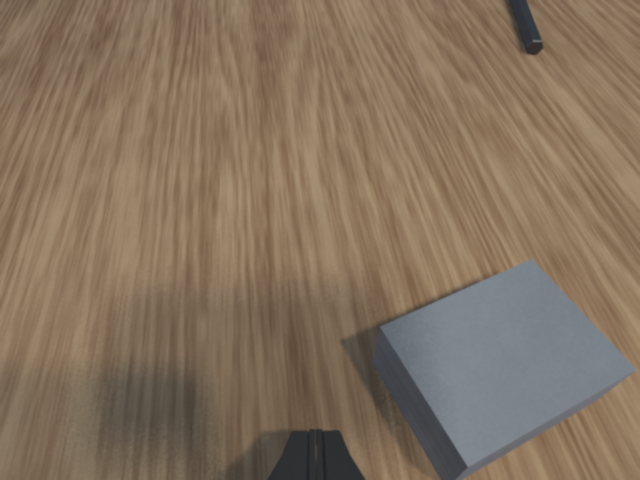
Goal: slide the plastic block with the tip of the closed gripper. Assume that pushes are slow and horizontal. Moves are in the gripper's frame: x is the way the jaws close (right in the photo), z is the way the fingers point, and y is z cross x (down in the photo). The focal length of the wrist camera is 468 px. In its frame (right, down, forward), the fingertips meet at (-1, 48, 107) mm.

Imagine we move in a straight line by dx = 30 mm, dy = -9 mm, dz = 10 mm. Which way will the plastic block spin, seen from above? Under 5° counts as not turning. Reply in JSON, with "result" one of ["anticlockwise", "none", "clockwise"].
{"result": "none"}

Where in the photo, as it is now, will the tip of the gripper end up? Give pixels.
(435, 392)

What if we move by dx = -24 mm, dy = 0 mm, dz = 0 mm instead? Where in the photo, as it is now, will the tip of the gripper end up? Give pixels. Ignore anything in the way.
(208, 453)

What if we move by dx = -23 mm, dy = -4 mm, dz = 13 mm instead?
(225, 404)
